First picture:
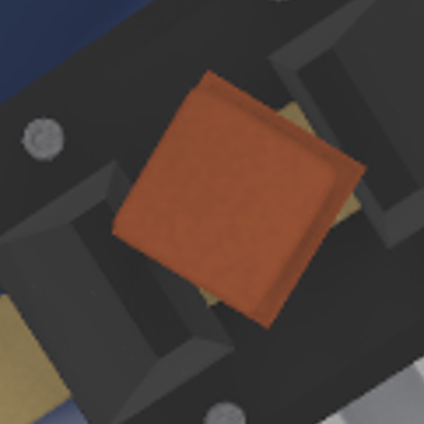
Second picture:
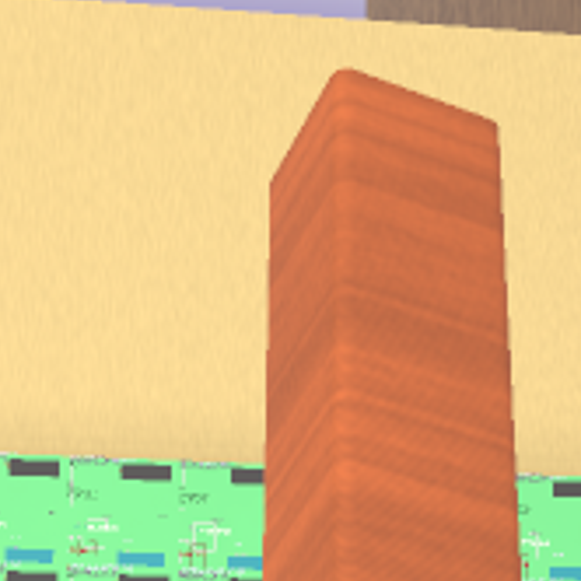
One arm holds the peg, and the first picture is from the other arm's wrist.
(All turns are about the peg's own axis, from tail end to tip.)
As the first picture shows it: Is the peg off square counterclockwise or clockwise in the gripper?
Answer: Counterclockwise
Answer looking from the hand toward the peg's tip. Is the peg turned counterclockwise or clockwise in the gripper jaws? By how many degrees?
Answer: 25.8 degrees clockwise
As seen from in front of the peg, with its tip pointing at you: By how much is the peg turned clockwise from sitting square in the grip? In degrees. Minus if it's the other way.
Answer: -25.8
